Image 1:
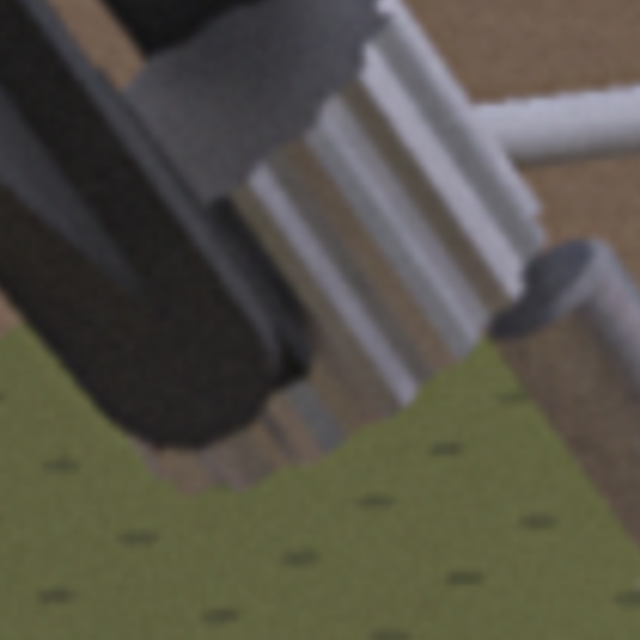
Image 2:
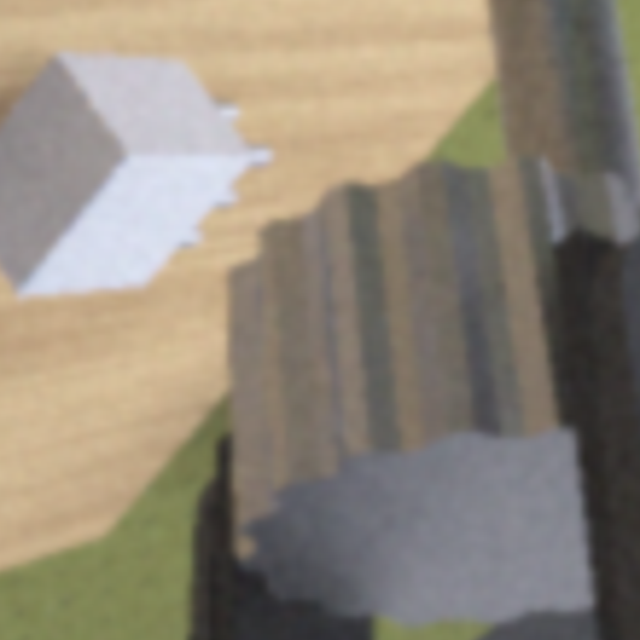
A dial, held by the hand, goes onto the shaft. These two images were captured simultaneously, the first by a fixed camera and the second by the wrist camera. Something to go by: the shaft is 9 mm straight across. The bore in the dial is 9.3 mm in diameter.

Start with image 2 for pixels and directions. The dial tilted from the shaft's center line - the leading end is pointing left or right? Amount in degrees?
1 degree left
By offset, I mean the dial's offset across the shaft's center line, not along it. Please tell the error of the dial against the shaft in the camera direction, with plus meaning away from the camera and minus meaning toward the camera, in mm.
-8.6 mm
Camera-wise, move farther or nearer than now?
Farther
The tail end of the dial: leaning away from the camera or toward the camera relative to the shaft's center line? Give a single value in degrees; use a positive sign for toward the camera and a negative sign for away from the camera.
0
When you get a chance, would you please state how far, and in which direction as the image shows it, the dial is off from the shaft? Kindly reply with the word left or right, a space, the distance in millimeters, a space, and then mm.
left 8.7 mm
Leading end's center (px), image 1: [347, 340]
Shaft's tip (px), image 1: [540, 281]
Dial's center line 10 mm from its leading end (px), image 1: [256, 209]
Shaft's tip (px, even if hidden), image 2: [594, 305]
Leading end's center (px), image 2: [450, 288]
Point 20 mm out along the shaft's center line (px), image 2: [636, 593]
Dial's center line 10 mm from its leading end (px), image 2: [468, 433]
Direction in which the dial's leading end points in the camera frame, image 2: [-0.01, -0.87, 0.49]
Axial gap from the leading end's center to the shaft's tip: 2.4 mm
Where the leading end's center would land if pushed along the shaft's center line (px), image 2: [447, 255]
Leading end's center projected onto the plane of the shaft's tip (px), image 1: [369, 371]
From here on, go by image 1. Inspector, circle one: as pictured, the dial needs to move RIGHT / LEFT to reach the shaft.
Right
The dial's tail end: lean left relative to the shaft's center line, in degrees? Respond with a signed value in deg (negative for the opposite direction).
-1
